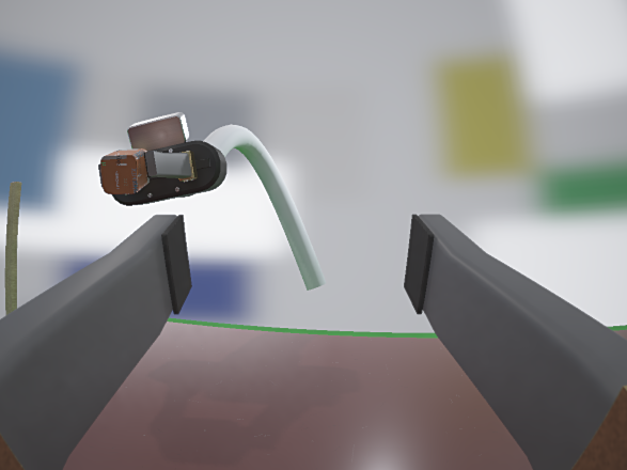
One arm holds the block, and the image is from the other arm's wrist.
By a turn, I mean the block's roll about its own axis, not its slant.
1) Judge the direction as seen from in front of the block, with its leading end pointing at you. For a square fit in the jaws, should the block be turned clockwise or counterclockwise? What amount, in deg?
counterclockwise, 11 degrees
